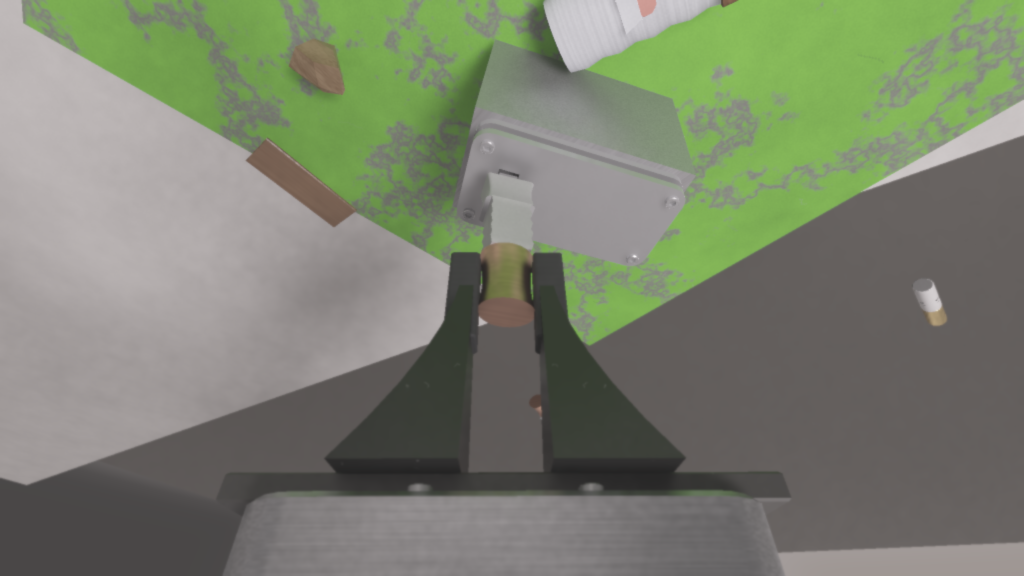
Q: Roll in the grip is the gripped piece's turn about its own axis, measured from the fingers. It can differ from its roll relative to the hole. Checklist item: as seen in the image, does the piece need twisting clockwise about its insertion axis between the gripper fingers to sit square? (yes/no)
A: No
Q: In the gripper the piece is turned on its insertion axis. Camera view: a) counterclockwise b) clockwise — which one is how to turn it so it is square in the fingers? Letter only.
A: a
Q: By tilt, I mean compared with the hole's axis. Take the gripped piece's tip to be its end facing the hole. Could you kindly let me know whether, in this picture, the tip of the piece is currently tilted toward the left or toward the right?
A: The tip is tilted toward the left.
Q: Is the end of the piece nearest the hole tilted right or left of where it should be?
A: left
